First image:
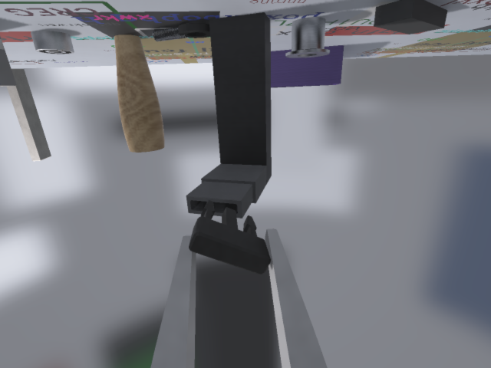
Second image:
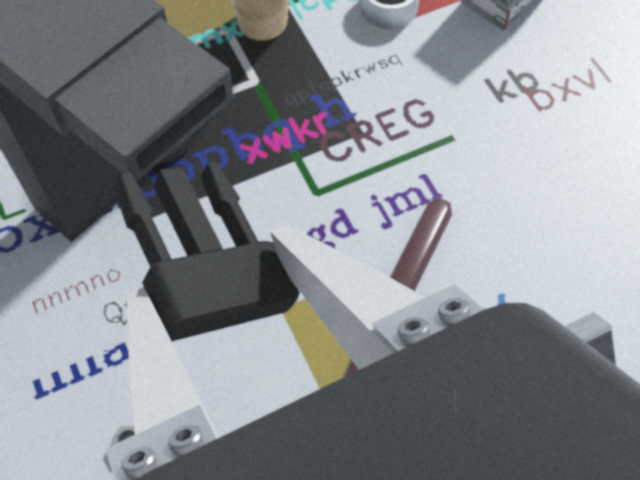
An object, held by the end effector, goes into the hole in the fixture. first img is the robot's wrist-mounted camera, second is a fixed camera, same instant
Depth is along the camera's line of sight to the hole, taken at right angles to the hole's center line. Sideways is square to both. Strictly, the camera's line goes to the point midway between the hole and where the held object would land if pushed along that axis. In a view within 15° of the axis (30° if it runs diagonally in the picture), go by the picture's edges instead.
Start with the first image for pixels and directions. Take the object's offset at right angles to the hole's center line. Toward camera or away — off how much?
8.5 mm toward the camera.
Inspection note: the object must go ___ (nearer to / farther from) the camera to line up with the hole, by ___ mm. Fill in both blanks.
Farther from, 8.5 mm
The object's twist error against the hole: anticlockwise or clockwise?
The twist error is clockwise.
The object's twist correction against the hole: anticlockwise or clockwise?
The twist correction is anticlockwise.
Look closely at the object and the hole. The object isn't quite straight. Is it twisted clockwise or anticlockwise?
clockwise
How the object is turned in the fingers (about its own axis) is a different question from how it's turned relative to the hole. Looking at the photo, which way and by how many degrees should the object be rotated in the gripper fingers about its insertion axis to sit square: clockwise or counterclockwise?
counterclockwise, 27°
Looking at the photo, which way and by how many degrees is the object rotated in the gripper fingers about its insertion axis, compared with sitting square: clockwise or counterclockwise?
clockwise, 27°
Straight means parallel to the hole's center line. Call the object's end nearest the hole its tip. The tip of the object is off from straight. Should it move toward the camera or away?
toward
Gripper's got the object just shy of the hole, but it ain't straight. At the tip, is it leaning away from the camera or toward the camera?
Away
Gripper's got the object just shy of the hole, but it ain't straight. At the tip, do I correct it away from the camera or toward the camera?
Toward
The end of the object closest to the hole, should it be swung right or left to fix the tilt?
It should be swung right.
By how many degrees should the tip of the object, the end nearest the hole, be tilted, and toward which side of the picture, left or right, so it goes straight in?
14° to the right
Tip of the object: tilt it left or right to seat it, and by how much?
Right by 14°
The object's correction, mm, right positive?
-9.2 mm
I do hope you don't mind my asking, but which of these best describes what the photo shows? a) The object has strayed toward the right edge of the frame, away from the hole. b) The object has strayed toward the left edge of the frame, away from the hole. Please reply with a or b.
a
